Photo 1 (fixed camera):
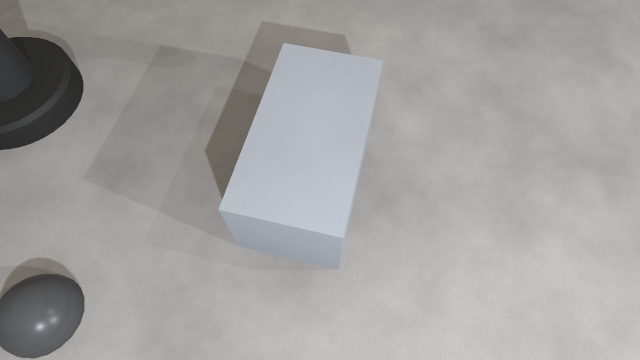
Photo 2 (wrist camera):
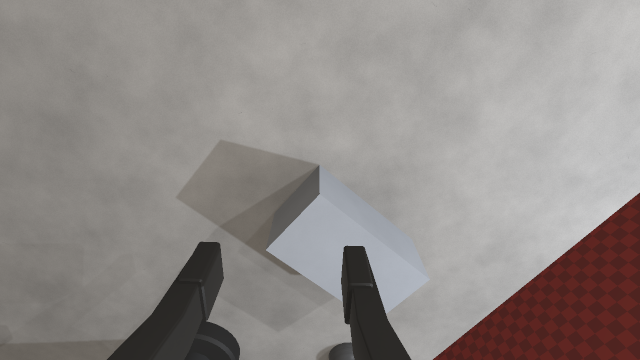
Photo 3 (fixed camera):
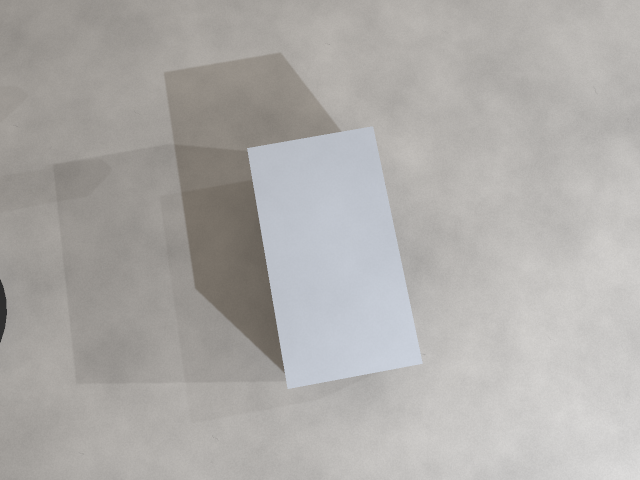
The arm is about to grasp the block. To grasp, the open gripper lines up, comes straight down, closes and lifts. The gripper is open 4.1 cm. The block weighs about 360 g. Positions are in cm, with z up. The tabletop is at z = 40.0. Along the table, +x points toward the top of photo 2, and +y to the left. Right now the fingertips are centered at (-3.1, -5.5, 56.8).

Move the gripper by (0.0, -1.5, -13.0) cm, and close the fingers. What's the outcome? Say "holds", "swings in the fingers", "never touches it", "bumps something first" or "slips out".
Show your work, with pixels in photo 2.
Open fingertips: (293, 144) and (351, 146)
Their height above the table: 3.8 cm
Way in: clear.
Between the pads: nothing. They close 2.3 cm to the side of it.
Answer: never touches it
